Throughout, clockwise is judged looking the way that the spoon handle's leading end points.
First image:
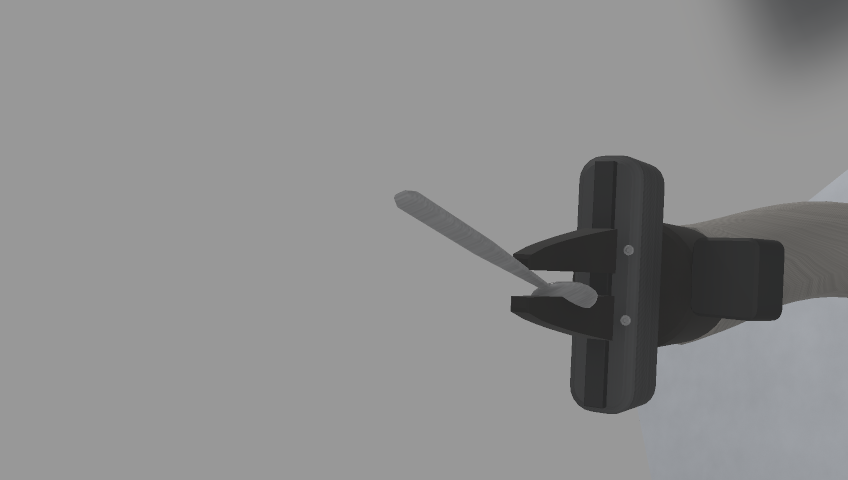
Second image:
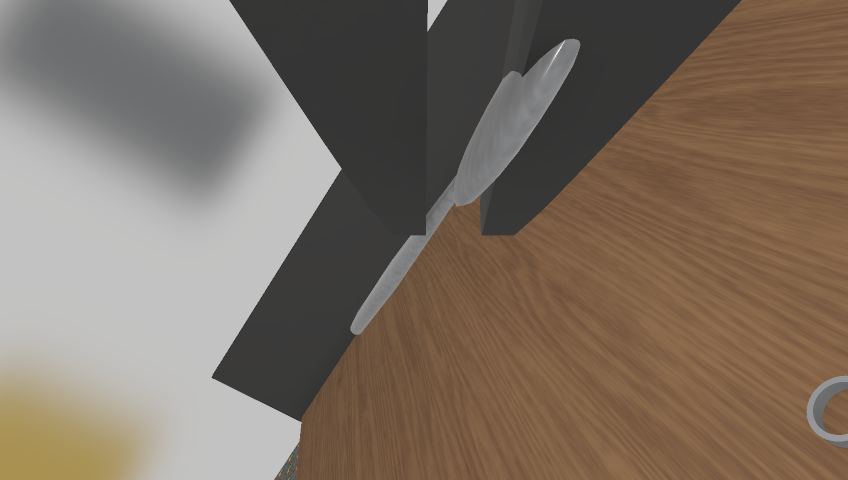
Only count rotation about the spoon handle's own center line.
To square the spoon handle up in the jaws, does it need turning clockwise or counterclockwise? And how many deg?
Counterclockwise, 22.8°
